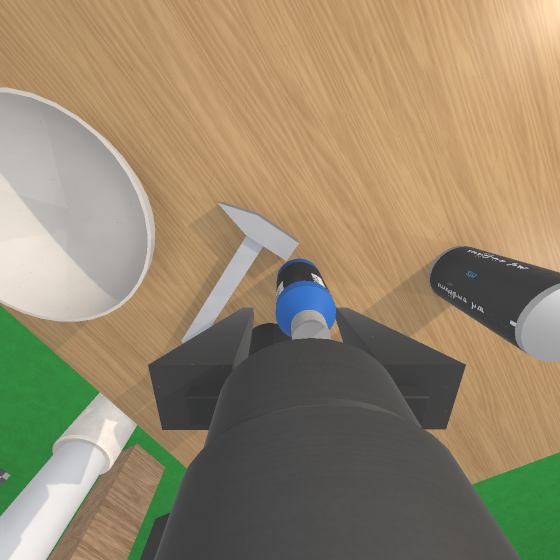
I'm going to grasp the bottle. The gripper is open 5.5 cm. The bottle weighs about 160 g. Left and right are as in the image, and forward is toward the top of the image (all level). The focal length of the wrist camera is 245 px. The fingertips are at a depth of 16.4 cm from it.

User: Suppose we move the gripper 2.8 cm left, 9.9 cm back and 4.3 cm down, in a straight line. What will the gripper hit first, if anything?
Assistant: The bottle

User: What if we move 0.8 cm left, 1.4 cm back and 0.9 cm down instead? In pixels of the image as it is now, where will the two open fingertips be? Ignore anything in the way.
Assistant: (244, 324) and (320, 324)

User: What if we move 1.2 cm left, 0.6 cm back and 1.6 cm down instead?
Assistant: (240, 309) and (314, 309)

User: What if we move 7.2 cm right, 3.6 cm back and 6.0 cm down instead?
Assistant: (337, 317) and (395, 317)

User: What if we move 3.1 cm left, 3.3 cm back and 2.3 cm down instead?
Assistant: (220, 335) and (288, 335)

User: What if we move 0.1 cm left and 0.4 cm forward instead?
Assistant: (252, 306) and (335, 306)

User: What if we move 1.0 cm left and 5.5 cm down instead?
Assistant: (248, 283) and (310, 283)

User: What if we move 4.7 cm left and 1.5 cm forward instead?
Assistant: (180, 291) and (264, 291)

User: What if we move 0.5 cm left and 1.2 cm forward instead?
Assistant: (245, 296) and (329, 296)
